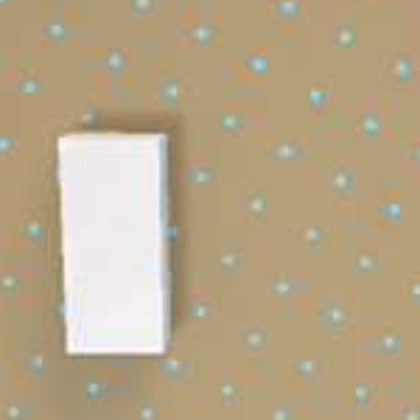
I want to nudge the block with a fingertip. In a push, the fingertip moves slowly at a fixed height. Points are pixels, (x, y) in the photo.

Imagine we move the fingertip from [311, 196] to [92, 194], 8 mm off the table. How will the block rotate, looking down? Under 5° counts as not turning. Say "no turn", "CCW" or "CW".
CCW
